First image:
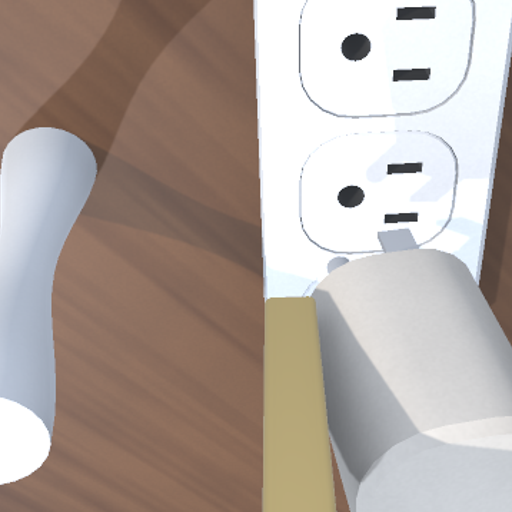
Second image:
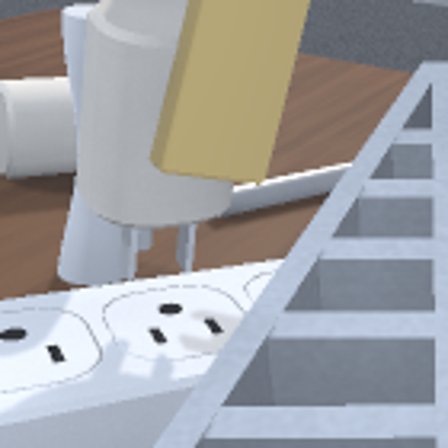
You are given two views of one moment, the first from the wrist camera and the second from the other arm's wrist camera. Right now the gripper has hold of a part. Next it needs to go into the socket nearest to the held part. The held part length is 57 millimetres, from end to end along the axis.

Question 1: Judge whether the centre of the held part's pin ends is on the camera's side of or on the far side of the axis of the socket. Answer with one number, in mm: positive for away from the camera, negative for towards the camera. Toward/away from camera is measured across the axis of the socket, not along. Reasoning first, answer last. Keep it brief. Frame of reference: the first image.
The first image: tip at (366, 260), socket at (378, 195)
The second image: tip at (148, 259), socket at (178, 320)
Let g be the gap along the axis, d the offset away from the first image's camera, and s the offset to the right in the first image
s ≈ -5.9 mm
In the first image it looks 11.8 mm out along the axis: 0.6 g + 0.8 d + 0.02 s = 11.8
In the second image it looks 13.2 mm out along the axis: 0.89 g - 0.26 d - 0.38 s = 13.2
Solving: g = 13.7 mm, d = 4.6 mm
Answer: 4.6
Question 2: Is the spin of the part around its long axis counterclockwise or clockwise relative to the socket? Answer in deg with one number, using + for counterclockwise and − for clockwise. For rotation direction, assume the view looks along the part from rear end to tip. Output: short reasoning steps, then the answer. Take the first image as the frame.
Across its tip, its midline runs from (326, 265) to (405, 255)
Matched to the socket, that would run from (326, 265) to (405, 255)
So it's rolled about 0°
Answer: 0
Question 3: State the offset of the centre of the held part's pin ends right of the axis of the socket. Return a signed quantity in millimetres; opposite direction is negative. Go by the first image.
-5.9
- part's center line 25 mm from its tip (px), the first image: (402, 348)
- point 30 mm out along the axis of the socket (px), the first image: (406, 290)
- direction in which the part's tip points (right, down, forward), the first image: [-0.20, -0.53, 0.82]
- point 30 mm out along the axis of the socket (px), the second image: (184, 195)
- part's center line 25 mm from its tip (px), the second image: (157, 157)
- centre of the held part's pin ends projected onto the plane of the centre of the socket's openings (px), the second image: (146, 315)
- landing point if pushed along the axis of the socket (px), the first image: (356, 219)
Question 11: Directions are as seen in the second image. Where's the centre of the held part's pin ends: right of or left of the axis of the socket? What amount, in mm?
left, 7.2 mm
